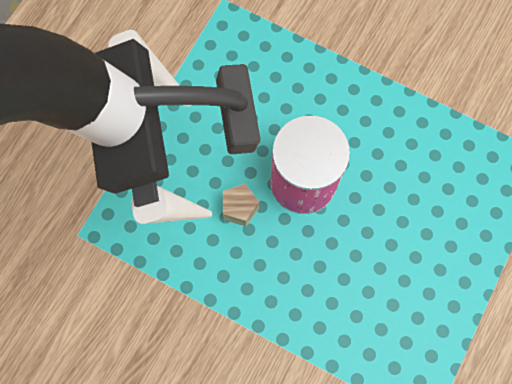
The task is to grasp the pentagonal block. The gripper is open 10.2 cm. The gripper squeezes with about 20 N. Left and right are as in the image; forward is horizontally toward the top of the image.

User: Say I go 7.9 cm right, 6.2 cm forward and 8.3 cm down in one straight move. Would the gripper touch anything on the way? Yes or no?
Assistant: Yes
